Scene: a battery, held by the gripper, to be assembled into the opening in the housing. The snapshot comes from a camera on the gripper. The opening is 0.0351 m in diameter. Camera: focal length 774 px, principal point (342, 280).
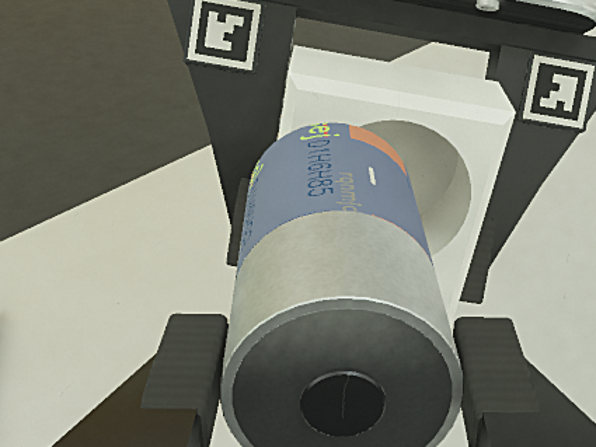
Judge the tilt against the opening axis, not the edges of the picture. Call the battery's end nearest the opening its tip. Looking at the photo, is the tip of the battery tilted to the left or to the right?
To the left.

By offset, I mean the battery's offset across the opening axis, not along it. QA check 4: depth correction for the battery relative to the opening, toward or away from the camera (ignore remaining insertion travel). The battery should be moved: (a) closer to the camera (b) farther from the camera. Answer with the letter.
b

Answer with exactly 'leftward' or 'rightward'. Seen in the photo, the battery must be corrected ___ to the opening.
rightward
